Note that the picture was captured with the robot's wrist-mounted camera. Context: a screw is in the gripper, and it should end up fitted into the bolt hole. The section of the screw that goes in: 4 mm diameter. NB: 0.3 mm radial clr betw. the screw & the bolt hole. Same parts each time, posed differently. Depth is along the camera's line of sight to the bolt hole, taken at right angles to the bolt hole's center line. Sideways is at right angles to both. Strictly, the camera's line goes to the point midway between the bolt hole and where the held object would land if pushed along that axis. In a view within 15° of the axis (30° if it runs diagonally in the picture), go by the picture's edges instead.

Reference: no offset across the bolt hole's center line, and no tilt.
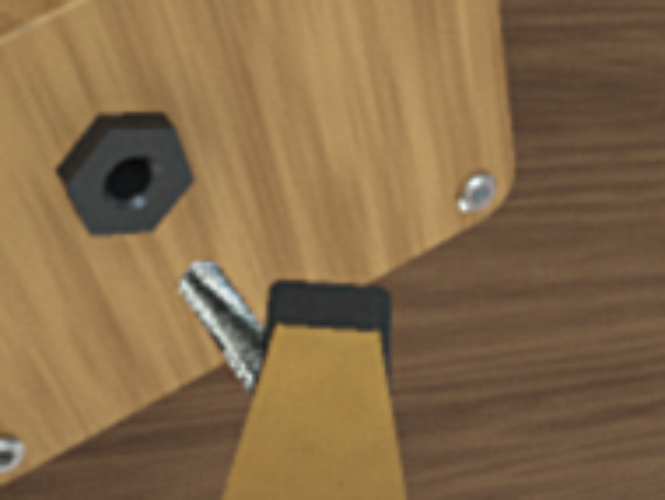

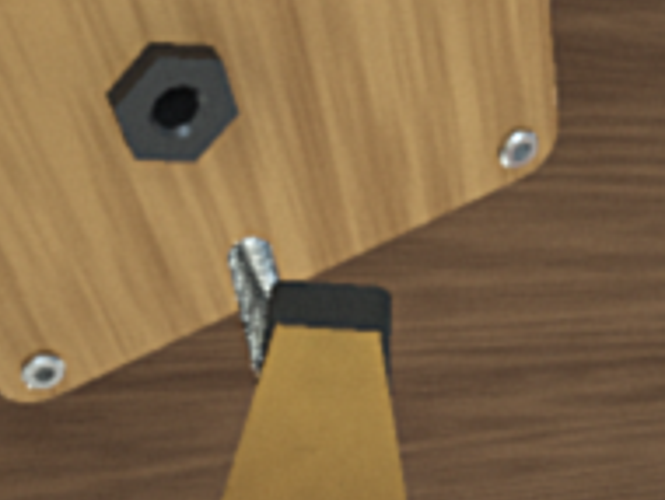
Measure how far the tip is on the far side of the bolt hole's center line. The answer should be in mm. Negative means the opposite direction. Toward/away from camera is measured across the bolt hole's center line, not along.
-1
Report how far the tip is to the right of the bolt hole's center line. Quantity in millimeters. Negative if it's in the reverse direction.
-1
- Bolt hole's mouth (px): (178,111)

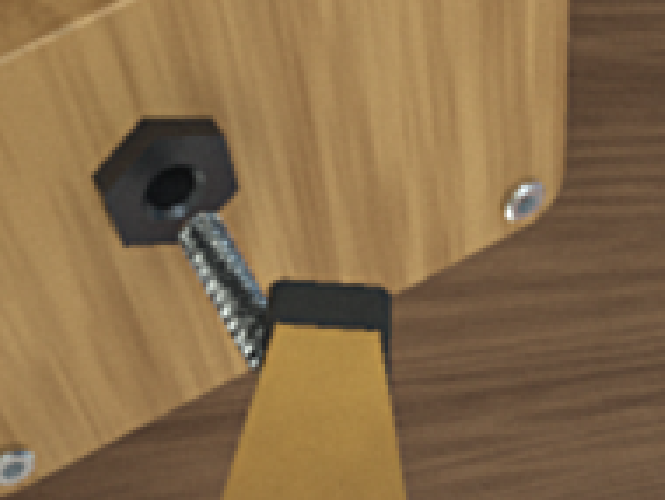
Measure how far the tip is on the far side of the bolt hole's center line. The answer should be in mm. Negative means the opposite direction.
0
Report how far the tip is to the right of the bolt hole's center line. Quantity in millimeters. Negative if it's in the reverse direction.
0
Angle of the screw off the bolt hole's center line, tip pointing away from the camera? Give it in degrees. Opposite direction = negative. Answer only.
-8.7
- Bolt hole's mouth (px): (174,192)
